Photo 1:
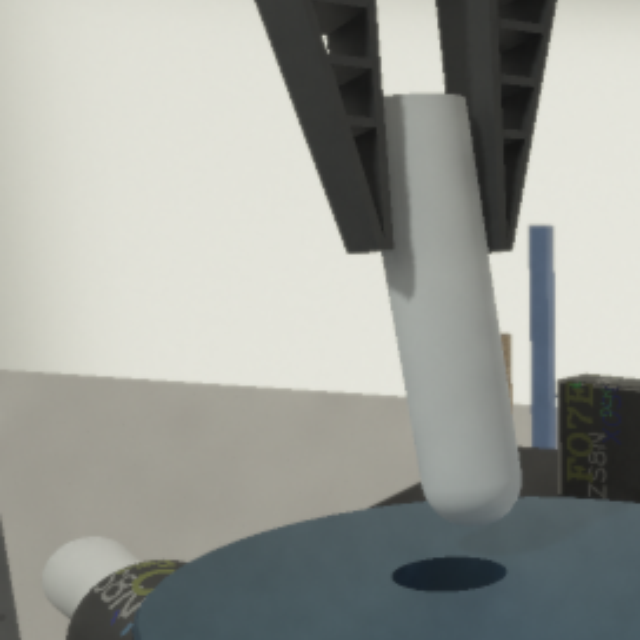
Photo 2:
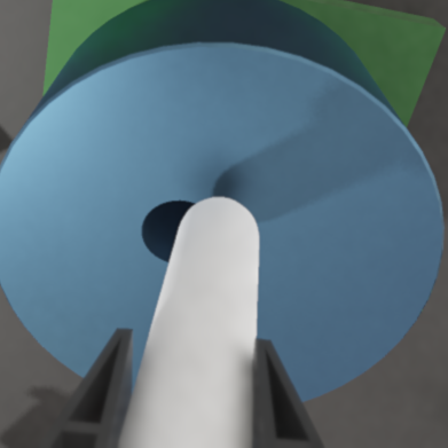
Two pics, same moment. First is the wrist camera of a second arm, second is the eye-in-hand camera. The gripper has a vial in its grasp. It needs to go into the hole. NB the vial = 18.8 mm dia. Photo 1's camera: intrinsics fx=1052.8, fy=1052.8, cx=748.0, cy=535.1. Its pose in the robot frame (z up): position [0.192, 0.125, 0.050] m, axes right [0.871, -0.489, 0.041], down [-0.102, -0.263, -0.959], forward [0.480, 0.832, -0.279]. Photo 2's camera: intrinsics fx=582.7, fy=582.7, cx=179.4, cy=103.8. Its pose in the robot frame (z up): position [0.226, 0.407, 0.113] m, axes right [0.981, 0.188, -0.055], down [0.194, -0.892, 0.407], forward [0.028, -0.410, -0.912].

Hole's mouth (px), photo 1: (450, 573)
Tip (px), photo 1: (479, 524)
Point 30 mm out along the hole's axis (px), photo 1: (443, 412)
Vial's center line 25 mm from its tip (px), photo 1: (459, 398)
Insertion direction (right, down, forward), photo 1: [-0.04, 0.96, 0.28]
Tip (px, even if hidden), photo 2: (221, 218)
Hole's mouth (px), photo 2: (180, 233)
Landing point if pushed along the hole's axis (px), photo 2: (221, 205)
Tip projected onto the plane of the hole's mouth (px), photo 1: (480, 552)
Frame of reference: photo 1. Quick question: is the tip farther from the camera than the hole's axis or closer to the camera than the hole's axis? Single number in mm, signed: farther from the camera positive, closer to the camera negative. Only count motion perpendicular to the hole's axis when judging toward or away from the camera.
12.7
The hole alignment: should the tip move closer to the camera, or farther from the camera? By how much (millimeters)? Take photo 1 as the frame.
12.7 mm closer
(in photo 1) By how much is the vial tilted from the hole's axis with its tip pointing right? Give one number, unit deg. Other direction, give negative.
7
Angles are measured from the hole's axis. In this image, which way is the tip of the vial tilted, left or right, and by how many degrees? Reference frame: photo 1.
Right, 7 degrees
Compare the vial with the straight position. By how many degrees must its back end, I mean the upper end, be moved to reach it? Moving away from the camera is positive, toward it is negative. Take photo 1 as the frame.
-3°
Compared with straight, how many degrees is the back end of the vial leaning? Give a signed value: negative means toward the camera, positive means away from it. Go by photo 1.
+3°
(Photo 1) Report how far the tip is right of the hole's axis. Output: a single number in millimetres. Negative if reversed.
5.7
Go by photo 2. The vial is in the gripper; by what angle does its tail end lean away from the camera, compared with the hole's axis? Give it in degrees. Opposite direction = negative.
-5
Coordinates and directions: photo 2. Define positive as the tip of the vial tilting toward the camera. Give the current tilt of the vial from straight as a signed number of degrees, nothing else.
-5
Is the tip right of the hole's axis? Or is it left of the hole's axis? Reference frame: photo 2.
Right
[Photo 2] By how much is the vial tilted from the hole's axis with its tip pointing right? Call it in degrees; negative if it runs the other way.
5
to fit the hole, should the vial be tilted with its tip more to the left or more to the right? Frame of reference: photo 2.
left
